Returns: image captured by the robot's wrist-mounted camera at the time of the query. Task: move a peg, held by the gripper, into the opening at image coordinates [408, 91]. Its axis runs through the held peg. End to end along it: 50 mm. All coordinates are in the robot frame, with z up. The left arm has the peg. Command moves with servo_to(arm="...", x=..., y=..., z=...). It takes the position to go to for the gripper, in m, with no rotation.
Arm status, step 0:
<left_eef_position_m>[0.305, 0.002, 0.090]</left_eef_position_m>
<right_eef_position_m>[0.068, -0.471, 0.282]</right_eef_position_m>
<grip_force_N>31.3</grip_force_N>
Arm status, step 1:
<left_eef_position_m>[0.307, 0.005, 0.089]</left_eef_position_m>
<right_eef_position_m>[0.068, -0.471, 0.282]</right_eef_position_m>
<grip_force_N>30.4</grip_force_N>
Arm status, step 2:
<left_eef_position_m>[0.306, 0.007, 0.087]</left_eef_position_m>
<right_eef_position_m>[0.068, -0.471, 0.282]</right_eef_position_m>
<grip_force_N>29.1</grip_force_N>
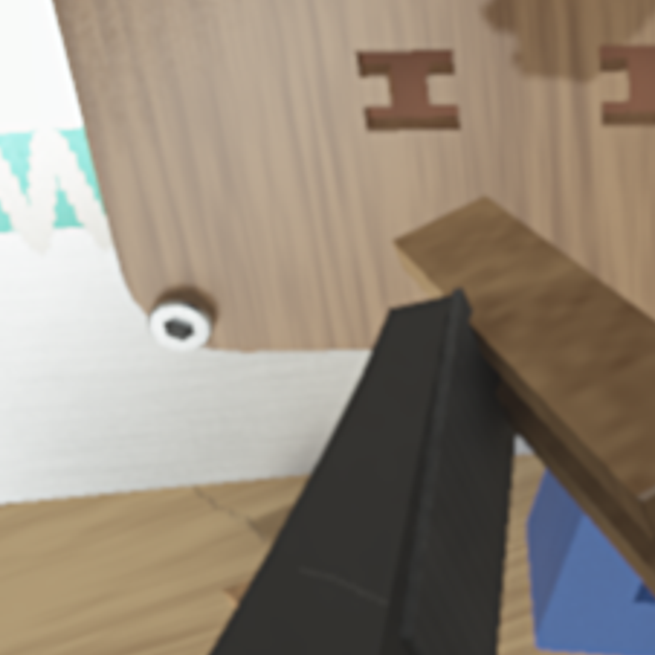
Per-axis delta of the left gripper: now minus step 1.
[-0.001, 0.002, -0.002]

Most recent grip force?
29.1 N

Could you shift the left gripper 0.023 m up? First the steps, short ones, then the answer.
Now at [0.306, 0.007, 0.087]
Move by [0.000, 0.000, 0.023]
x: 0.306 + 0.000 = 0.306
y: 0.007 + 0.000 = 0.007
z: 0.087 + 0.023 = 0.110
Final answer: servo_to(arm="left", x=0.306, y=0.007, z=0.110)
